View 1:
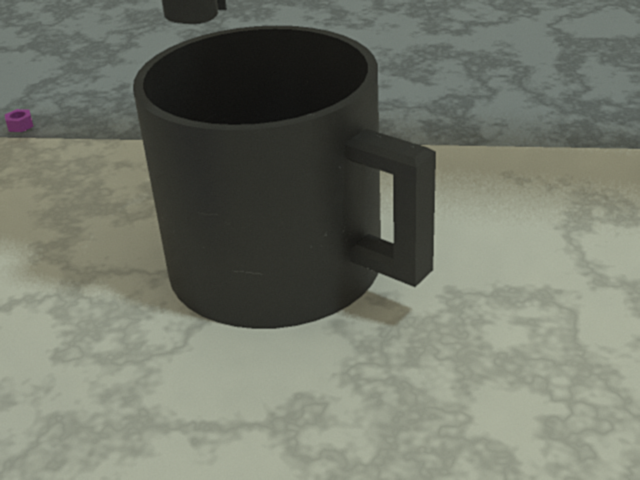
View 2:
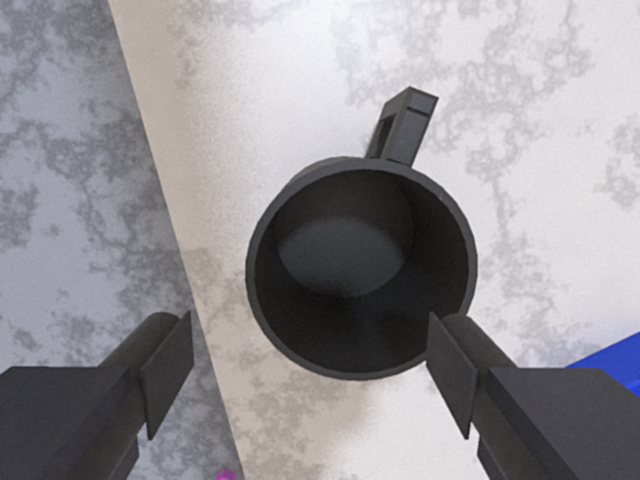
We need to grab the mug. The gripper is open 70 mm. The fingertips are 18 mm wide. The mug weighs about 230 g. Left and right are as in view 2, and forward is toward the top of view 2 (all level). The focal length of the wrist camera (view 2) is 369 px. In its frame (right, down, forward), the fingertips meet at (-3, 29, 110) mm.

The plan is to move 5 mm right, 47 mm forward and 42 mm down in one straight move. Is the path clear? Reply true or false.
false
